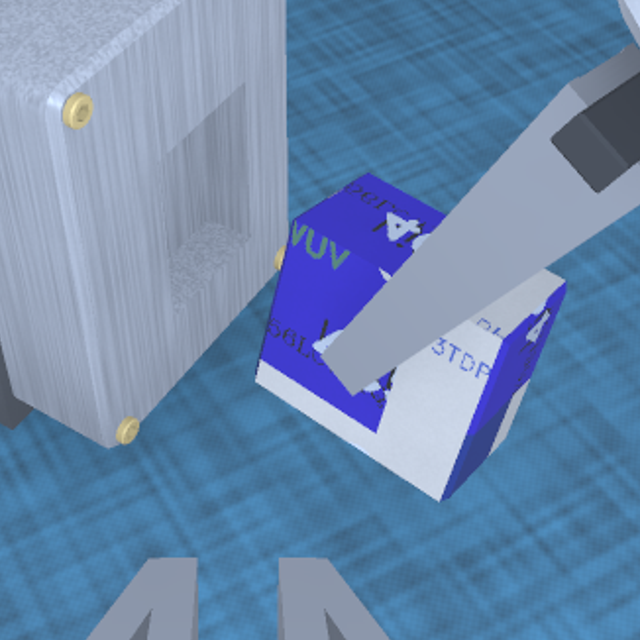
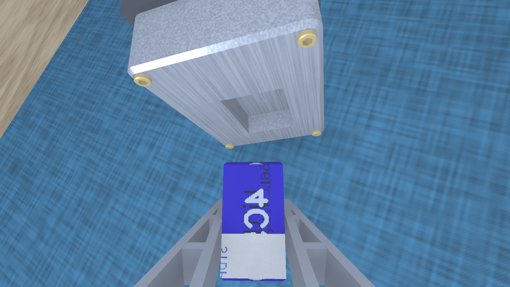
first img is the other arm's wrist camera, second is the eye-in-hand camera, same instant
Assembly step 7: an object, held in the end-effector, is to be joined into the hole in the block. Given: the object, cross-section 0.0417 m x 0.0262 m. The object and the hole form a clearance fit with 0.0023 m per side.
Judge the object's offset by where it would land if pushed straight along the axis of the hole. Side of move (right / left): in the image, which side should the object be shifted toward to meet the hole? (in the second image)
Right
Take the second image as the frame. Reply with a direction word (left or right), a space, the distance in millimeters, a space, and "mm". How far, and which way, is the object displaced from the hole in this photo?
left 6.0 mm
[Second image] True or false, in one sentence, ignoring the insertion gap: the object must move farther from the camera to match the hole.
False, it must not move farther from the camera.
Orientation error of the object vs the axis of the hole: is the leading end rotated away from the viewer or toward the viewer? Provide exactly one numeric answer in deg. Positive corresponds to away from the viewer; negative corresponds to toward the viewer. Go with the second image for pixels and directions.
-5
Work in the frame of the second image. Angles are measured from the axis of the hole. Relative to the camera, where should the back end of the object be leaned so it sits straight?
Toward the camera
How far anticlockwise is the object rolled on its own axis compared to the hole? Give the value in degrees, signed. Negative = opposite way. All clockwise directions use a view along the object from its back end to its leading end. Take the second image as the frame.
-14
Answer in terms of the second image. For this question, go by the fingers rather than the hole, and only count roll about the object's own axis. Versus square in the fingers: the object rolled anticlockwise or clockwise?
Anticlockwise
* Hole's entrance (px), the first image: [208, 203]
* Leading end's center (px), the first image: [306, 275]
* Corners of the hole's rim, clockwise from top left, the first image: [158, 162], [244, 81], [250, 237], [174, 318]
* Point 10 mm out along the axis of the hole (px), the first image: [246, 219]
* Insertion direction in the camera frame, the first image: [-0.83, -0.37, 0.42]
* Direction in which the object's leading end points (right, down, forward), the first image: [-0.78, -0.47, 0.41]
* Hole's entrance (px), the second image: [262, 115]
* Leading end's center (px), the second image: [254, 167]
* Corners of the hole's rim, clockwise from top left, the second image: [220, 100], [282, 88], [295, 126], [249, 133]
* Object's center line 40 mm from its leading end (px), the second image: [254, 249]
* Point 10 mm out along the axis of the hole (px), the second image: [263, 131]
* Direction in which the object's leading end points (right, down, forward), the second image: [0.00, -0.97, 0.23]
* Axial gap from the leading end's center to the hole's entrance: 29.2 mm
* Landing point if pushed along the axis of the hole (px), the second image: [252, 117]
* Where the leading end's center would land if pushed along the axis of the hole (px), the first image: [191, 223]
